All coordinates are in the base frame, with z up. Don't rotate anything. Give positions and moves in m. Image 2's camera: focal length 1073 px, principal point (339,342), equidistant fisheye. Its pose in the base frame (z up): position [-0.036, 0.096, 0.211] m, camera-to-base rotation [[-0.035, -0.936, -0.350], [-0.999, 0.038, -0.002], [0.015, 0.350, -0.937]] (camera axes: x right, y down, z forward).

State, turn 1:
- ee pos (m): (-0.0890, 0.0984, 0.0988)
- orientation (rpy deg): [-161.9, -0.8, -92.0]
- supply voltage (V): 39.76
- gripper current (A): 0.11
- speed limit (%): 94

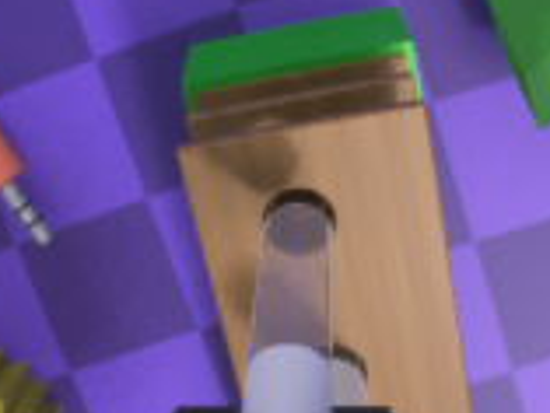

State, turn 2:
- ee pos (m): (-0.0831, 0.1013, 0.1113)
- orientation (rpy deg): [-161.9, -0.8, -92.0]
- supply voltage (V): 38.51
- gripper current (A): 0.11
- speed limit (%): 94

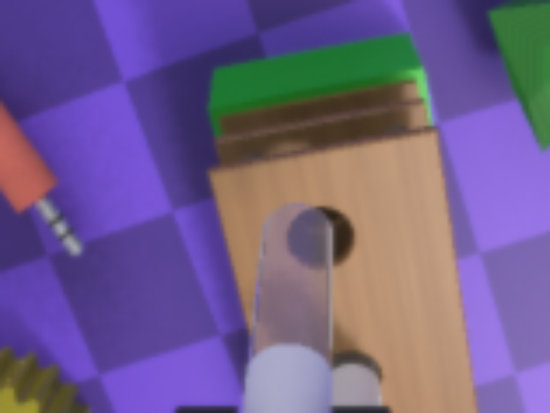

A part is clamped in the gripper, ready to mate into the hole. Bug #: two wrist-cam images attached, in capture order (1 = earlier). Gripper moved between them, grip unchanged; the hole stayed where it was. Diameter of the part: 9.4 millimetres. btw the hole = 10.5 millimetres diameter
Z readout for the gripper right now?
0.1113
